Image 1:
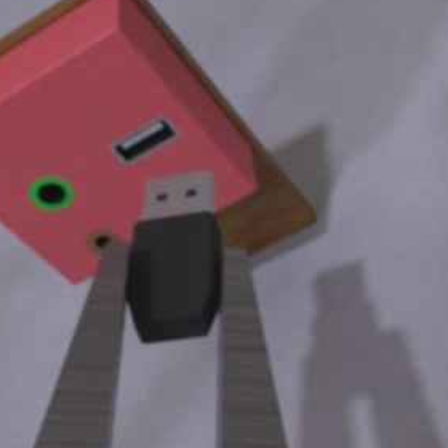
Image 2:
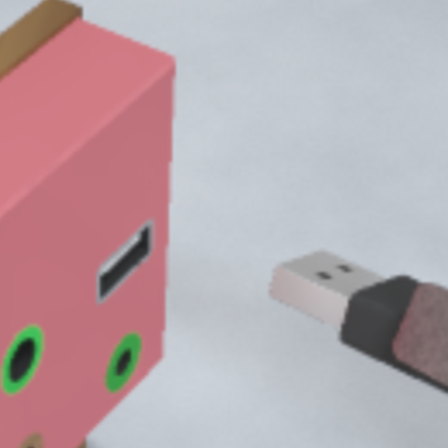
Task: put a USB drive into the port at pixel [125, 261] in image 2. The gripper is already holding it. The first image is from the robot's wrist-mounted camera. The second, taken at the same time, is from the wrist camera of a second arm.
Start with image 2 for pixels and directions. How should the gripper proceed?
Swing the USB drive's rear end 6° away from the camera, pivoting on its tip. Turn it 20° counterclockwise, as seen from its rear end. Move the USB drive 7.6 mm down in the image and 5.1 mm towards the camera. Then guide it straight in.
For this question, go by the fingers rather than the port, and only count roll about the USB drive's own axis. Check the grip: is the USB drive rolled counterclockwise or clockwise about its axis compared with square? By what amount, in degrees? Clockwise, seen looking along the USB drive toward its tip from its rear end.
Counterclockwise, 17°
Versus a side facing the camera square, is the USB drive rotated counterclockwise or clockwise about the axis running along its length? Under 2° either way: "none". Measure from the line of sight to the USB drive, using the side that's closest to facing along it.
Counterclockwise
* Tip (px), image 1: (181, 183)
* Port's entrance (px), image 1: (144, 140)
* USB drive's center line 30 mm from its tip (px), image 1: (173, 307)
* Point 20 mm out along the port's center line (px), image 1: (148, 207)
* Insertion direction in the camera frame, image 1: [-0.10, -0.71, 0.70]
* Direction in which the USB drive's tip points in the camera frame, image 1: [0.00, -0.72, 0.70]
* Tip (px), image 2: (295, 272)
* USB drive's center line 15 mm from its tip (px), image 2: (389, 315)
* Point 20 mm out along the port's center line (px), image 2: (251, 317)
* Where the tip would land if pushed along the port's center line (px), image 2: (161, 214)
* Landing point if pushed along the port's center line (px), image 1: (175, 112)
